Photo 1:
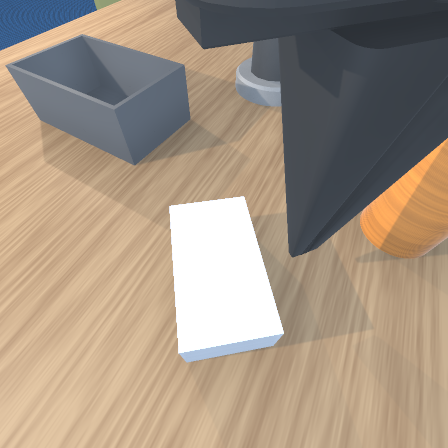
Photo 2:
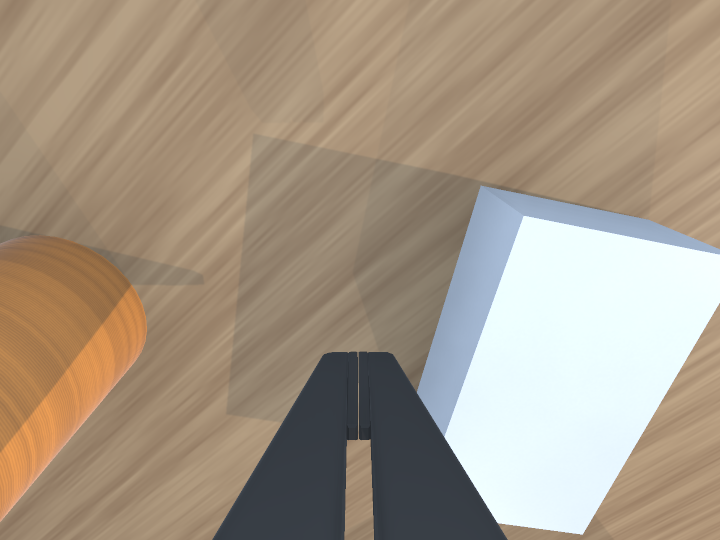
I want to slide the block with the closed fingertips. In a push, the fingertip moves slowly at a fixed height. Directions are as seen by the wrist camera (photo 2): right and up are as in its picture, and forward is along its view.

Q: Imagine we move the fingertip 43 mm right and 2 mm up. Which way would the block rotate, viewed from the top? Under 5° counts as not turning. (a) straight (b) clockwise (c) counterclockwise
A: b

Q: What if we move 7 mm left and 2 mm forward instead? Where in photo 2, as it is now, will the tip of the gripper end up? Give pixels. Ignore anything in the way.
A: (331, 356)
